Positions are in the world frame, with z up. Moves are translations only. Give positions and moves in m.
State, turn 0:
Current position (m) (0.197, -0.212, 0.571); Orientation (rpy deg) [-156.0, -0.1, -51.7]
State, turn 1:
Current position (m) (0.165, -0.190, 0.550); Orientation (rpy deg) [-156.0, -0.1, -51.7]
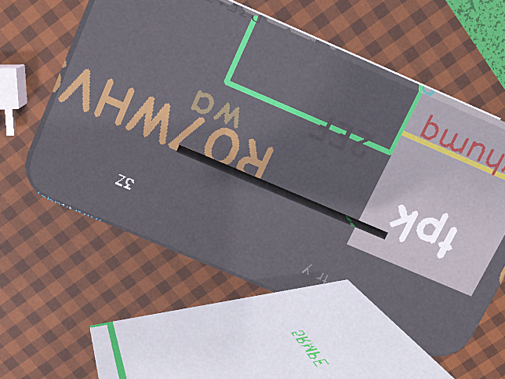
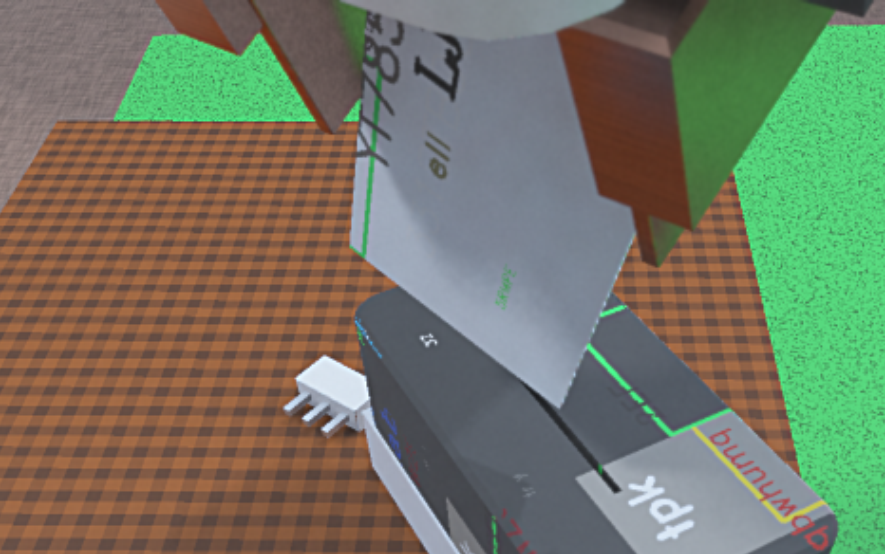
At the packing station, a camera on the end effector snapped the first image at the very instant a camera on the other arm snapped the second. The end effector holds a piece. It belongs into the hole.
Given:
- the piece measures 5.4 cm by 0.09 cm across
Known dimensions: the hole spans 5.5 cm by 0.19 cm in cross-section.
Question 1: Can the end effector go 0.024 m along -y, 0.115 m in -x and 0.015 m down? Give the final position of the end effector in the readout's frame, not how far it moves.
(0.050, -0.214, 0.535)
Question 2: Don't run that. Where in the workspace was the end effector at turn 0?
(0.197, -0.212, 0.571)
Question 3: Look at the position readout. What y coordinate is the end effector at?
-0.190 m
